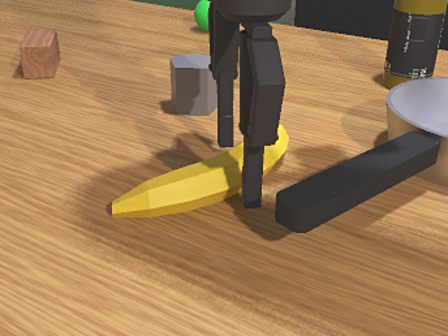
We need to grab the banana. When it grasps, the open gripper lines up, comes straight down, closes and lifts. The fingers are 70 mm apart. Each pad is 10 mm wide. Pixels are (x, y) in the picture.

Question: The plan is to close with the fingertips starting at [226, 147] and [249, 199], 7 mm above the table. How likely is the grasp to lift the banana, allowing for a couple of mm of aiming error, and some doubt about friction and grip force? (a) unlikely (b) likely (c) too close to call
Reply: b
